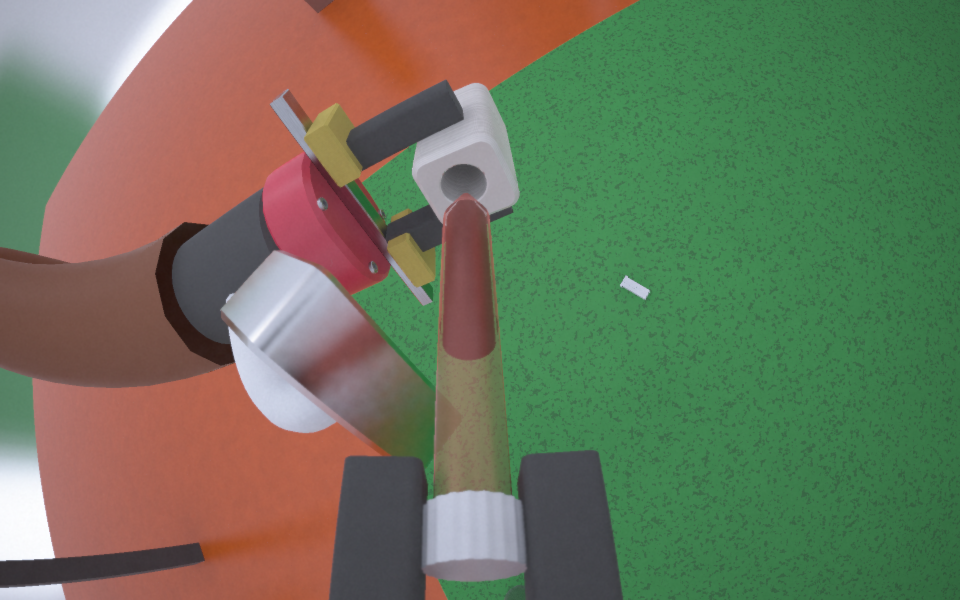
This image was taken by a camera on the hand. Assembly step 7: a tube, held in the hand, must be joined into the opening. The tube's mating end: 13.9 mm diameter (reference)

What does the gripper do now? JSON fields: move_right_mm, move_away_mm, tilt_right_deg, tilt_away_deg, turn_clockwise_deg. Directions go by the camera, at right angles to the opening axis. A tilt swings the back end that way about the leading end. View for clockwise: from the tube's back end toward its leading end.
{"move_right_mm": -0.7, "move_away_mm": 1.6, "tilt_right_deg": 0, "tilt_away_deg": 0, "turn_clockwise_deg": 0}
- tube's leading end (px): [465, 197]
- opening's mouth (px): [463, 185]
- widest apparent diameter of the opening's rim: 46 px
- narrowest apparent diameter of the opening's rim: 40 px
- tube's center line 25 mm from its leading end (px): [466, 244]
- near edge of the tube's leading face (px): [465, 193]
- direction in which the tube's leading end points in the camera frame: [-0.02, -0.70, 0.71]
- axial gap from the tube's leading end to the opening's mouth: 10.9 mm
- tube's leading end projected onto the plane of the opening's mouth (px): [465, 181]
